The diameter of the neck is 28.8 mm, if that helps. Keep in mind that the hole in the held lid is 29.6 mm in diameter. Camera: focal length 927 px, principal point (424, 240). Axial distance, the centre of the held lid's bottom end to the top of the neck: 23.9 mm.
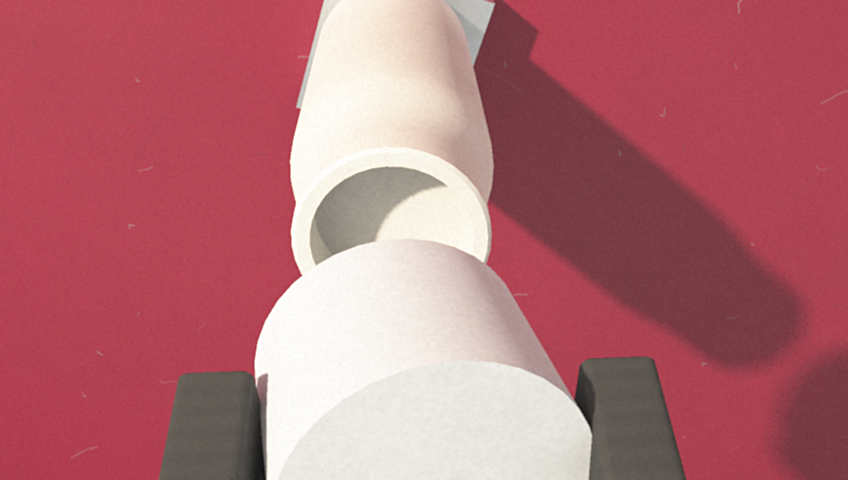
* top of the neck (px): (391, 241)
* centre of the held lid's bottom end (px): (391, 357)
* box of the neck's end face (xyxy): [295, 153, 487, 321]
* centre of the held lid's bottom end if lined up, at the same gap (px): (391, 336)
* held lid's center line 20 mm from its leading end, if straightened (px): (391, 471)
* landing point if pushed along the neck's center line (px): (392, 260)
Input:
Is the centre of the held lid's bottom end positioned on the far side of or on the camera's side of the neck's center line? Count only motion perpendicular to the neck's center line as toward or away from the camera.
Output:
far side
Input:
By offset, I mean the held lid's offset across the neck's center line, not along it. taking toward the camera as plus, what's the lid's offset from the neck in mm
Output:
-3.2 mm
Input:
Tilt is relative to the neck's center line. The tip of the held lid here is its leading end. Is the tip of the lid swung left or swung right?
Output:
It's swung left.
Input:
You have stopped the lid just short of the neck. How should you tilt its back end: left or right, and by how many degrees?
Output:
Left, 11°
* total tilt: 11 deg
